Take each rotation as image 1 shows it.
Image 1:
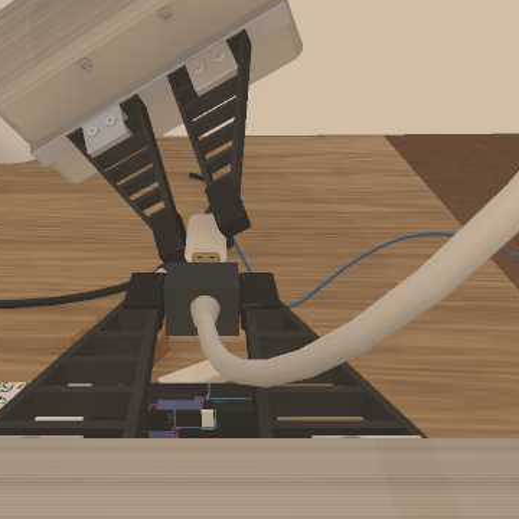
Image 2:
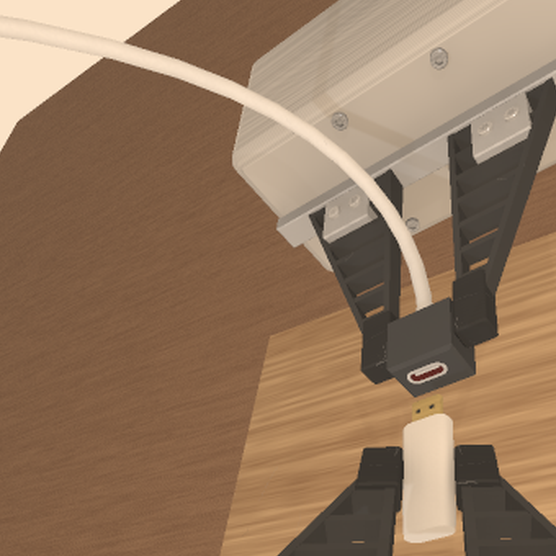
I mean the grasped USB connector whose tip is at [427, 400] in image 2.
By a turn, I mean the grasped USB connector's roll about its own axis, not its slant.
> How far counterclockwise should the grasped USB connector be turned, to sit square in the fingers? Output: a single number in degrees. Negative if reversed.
+29
